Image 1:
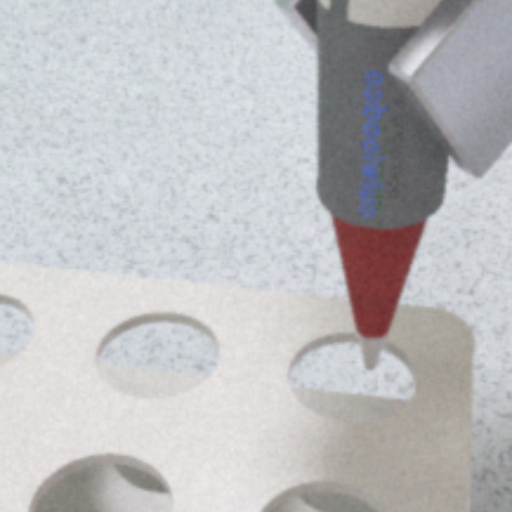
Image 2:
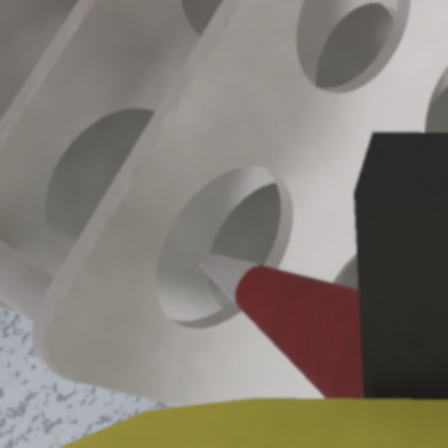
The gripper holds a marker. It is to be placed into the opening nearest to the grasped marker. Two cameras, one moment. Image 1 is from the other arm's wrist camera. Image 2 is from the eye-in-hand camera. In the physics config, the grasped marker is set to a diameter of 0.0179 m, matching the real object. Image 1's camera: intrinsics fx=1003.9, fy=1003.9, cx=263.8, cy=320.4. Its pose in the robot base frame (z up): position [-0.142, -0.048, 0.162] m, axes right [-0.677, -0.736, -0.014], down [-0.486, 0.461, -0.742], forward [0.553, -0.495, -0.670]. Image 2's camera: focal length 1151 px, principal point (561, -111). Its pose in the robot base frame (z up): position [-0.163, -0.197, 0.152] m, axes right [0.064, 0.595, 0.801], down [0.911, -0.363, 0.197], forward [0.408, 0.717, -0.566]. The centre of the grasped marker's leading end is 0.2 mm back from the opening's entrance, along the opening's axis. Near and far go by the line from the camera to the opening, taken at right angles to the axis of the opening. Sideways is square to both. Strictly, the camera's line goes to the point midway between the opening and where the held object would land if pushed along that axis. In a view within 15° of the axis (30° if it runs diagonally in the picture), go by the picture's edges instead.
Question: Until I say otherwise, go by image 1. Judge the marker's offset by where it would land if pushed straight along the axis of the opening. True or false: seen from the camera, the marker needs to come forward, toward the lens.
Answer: True
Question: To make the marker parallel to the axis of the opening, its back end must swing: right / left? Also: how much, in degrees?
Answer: Right, 1°
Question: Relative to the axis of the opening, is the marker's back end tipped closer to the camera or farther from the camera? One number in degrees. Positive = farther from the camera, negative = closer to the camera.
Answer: -1
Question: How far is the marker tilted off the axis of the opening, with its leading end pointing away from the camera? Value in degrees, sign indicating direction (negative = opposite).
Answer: +1
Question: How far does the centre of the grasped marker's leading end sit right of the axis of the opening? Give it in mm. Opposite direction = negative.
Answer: +2.8
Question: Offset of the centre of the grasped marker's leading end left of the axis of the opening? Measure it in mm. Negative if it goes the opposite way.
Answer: -2.8
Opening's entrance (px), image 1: (352, 375)
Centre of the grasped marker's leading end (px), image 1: (370, 366)
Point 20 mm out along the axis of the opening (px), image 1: (358, 280)
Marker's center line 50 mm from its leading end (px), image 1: (386, 95)
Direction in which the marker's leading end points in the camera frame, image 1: [0.03, 0.73, 0.68]
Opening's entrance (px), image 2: (228, 246)
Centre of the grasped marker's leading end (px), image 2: (205, 259)
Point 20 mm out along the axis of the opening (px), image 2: (339, 311)
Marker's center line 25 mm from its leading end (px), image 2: (350, 343)
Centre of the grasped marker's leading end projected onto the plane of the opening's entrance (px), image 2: (204, 259)
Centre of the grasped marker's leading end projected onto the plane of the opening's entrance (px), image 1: (370, 367)
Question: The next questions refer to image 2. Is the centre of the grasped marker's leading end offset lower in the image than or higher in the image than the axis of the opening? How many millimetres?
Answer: Lower, 2.6 mm
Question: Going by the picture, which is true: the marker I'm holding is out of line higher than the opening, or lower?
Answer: lower
